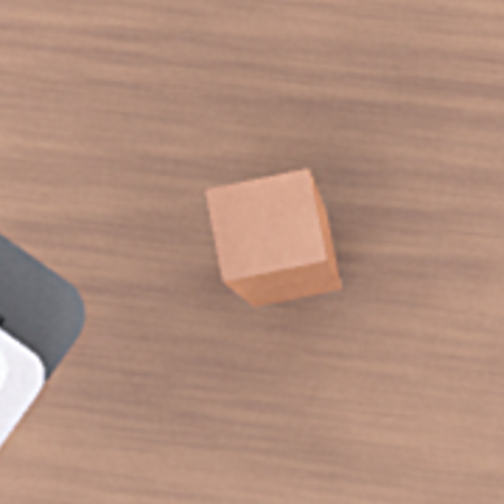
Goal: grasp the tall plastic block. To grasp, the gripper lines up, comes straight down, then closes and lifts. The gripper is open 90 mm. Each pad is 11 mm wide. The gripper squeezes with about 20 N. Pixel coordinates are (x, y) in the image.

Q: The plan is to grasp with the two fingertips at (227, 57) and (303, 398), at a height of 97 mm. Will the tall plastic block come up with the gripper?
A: Yes
